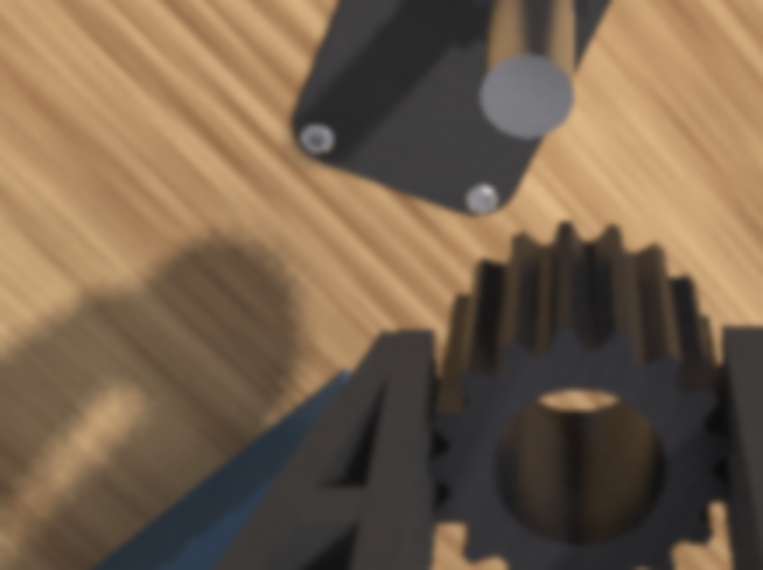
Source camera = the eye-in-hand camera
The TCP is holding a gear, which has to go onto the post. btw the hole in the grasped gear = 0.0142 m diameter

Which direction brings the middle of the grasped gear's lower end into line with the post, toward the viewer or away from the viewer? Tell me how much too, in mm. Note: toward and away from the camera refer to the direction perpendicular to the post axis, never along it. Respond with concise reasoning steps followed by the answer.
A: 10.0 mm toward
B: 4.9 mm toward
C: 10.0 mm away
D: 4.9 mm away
Leading end at (578, 343), post at (527, 96)
Gap along the axis ≈ 39.6 mm
Pushed straight on, it lands at (575, 133)
Its miss has a component of 35.7 px away from the viewer
Scale that way ≈ 7.31 px/mm
Offset = 35.7 / 7.31 = 4.9 mm
=> B
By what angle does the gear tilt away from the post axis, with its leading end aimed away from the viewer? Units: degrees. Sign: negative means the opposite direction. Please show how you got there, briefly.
Leading end at (578, 343)
20 mm back along its center line: (579, 469)
If it were straight, that would be at (580, 500)
The difference has a component of 28.7 px toward the viewer
At about 9.58 px/mm, that's 28.7 / 9.58 = 3.0 mm
Its back end leans asin(3.0 / 20) = 9° that way, so its leading end points away from the viewer
=> +9
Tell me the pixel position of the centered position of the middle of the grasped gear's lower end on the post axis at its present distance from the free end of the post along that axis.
(518, 299)
